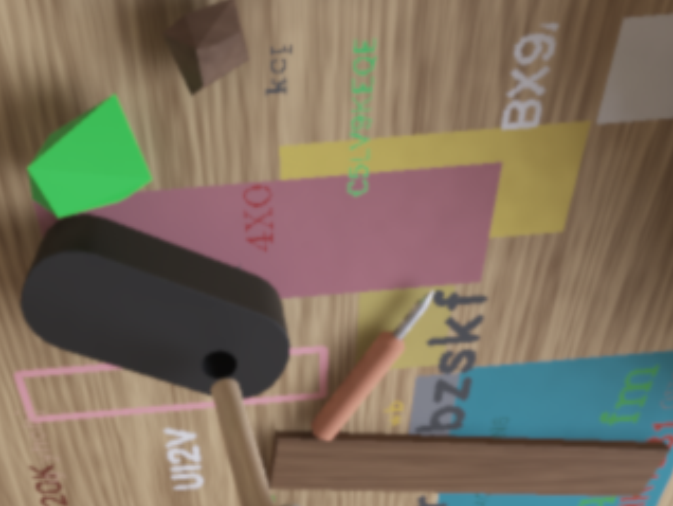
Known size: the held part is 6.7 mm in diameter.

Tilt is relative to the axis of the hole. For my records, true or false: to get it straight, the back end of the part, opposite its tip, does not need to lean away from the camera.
True
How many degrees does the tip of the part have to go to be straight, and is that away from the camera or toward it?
7°, away from the camera
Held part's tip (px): [224, 386]
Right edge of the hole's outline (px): [237, 364]
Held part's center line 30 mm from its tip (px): [252, 489]
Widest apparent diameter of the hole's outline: 36 px
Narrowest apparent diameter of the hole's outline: 28 px
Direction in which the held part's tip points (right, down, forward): [-0.21, -0.67, 0.71]
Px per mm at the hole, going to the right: 4.0
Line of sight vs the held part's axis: 47°
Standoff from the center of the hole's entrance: 8.8 mm
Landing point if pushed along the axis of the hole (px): [222, 364]
